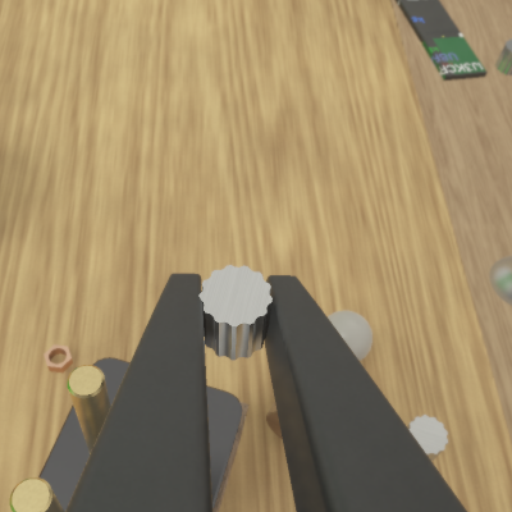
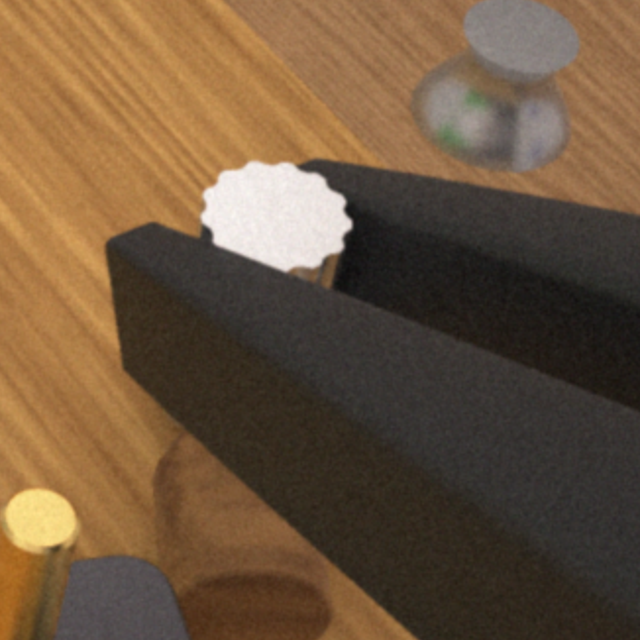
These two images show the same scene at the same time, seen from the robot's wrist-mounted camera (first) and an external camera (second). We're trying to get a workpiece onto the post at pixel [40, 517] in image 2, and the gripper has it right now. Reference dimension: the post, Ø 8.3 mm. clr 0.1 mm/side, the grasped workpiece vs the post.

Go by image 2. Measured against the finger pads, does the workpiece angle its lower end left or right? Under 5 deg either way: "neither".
neither
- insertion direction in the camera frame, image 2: [-0.03, 0.68, 0.73]
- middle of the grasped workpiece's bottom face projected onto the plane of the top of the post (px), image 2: [245, 341]
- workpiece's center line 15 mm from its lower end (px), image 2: [275, 216]
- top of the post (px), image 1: [85, 380]
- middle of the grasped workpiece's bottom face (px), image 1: [234, 330]
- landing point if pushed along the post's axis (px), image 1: [233, 341]
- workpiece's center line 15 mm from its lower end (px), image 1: [236, 295]
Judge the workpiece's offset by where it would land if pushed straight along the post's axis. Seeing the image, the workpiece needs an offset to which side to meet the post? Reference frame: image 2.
The left
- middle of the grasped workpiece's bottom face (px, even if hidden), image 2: [255, 308]
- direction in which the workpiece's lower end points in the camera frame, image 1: [-0.04, 0.55, 0.83]
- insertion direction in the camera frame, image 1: [-0.10, 0.55, 0.83]
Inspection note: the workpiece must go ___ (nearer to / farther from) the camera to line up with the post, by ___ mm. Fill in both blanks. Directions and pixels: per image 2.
Nearer to, 30.8 mm
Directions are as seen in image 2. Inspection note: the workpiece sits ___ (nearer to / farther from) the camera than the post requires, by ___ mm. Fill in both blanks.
Farther from, 30.8 mm
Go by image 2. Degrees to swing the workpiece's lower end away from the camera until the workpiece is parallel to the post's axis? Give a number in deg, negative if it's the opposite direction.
-2
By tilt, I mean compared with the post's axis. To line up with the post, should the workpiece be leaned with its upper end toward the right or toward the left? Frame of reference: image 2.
Its upper end should be leaned toward the right.
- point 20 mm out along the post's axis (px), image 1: [73, 337]
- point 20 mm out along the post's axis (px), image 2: [65, 396]
